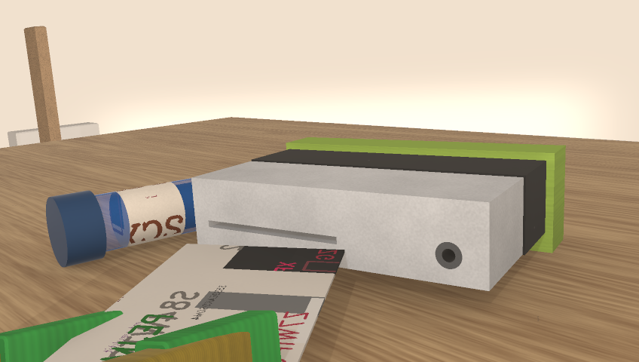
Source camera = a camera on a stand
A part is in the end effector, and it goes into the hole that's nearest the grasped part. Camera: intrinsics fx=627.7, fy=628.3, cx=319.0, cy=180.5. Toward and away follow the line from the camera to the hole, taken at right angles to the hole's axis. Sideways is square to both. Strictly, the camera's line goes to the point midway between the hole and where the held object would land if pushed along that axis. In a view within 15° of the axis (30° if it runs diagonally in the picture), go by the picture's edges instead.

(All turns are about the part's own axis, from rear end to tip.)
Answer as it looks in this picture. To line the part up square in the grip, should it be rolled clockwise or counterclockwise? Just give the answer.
counterclockwise
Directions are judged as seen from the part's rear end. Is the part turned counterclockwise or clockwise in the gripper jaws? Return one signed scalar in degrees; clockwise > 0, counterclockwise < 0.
13
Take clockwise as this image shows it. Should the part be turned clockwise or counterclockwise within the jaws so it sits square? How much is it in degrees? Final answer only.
13° counterclockwise
